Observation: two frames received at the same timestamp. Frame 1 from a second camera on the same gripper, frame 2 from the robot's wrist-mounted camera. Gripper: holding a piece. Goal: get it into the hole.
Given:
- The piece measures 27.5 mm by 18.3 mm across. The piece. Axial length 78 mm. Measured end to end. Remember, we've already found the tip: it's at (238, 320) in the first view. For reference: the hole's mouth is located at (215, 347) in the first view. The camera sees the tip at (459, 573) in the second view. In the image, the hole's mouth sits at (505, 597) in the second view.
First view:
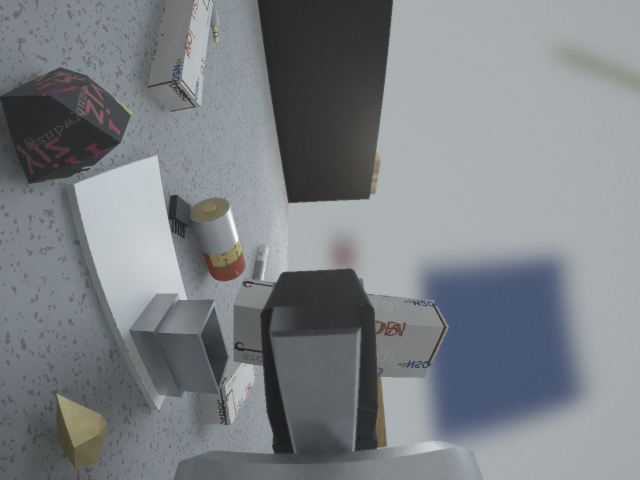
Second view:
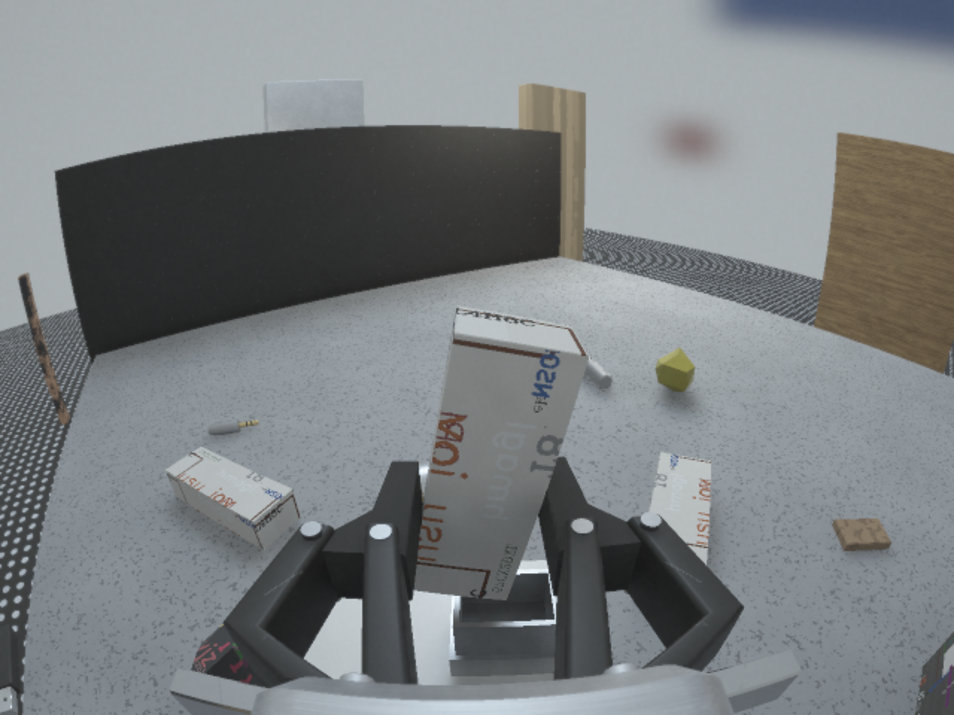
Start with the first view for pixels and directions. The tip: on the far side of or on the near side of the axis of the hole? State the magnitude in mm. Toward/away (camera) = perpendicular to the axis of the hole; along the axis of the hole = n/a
8.8 mm to the near side
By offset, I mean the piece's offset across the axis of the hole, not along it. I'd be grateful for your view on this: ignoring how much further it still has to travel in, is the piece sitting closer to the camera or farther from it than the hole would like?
closer
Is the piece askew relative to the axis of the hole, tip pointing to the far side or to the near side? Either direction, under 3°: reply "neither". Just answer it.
near side
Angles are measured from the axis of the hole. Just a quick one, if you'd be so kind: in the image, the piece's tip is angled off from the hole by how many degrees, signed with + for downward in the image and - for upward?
-9°
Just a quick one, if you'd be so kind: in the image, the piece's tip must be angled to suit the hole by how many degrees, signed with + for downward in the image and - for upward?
+9°
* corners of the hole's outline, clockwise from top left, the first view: (214, 305), (228, 357), (218, 387), (200, 335)
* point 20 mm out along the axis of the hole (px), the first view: (262, 347)
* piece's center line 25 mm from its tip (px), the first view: (302, 329)
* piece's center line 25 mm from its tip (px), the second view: (474, 513)
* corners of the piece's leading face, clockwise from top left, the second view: (415, 545), (502, 555), (506, 600), (410, 590)
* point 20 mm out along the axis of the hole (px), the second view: (507, 555)
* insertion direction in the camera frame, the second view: [0.02, 0.92, 0.39]
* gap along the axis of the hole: 12.4 mm
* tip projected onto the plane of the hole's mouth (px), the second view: (460, 597)
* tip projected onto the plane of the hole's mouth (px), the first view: (208, 320)
